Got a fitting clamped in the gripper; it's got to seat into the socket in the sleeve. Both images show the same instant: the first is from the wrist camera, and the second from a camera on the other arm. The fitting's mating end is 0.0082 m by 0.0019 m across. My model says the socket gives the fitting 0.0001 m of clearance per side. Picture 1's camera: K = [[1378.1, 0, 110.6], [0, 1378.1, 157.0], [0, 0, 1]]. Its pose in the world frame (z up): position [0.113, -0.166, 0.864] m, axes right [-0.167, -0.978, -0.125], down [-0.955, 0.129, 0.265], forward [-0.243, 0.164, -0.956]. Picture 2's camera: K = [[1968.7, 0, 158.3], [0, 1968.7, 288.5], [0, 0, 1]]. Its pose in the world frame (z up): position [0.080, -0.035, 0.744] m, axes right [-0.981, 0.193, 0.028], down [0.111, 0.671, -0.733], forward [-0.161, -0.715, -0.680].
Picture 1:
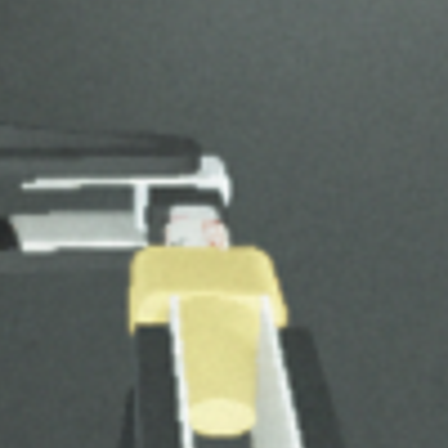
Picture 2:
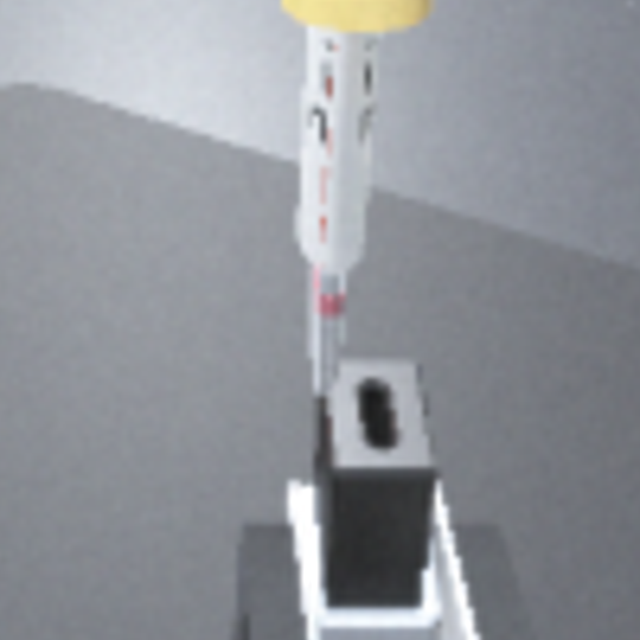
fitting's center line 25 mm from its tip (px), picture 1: x=198, y=253
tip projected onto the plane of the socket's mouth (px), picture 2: x=319, y=411
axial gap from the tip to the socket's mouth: 4 mm
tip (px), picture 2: x=321, y=375
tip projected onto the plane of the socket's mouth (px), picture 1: x=190, y=203
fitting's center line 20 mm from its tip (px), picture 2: x=335, y=163
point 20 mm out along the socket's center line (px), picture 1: x=196, y=263
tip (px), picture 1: x=192, y=209
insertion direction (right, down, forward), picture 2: [0.00, 0.82, 0.57]
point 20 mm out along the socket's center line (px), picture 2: x=394, y=202
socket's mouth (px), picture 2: x=377, y=413
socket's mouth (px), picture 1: x=188, y=228
